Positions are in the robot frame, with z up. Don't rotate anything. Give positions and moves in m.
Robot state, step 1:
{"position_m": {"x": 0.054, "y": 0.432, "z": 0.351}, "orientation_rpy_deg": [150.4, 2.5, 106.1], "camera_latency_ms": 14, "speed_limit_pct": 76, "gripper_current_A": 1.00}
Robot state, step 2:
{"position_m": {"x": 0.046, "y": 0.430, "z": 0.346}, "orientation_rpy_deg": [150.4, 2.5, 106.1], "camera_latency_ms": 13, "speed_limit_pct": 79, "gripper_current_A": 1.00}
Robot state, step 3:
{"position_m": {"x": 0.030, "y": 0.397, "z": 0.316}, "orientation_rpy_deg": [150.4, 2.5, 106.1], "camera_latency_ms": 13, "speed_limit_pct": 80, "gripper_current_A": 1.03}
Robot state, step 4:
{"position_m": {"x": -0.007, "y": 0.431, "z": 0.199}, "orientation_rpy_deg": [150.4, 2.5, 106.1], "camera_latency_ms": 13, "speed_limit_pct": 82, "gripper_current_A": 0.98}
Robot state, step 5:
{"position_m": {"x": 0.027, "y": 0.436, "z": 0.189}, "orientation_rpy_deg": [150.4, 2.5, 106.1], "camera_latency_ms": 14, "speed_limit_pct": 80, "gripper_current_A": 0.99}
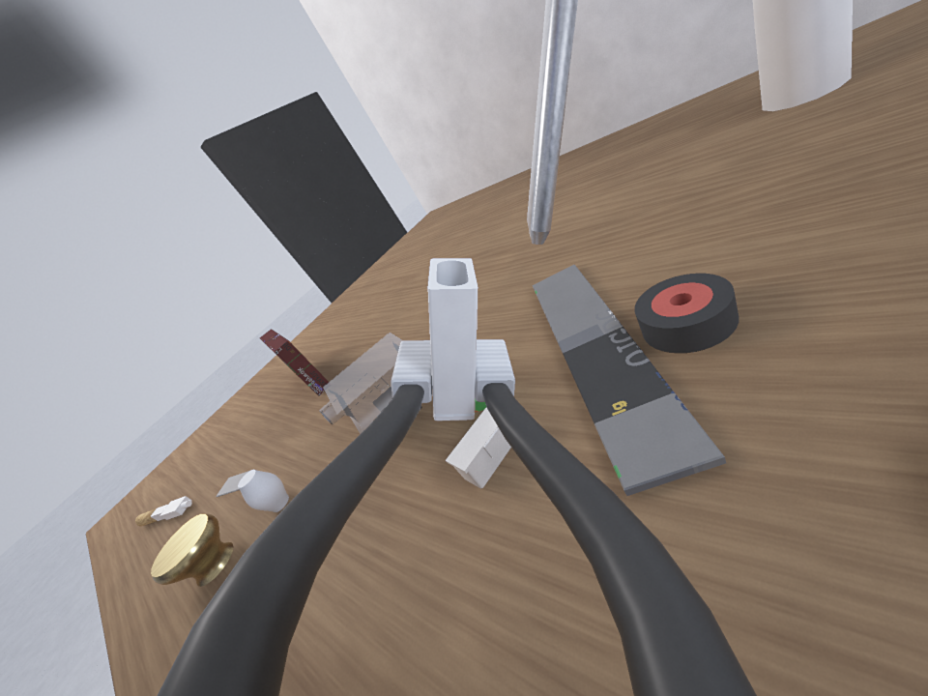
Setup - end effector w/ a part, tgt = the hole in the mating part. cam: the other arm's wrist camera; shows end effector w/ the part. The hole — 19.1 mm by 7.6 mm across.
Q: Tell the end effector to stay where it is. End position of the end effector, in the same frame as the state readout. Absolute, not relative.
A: {"x": 0.027, "y": 0.436, "z": 0.189}
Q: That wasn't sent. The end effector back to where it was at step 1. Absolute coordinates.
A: {"x": 0.054, "y": 0.432, "z": 0.351}
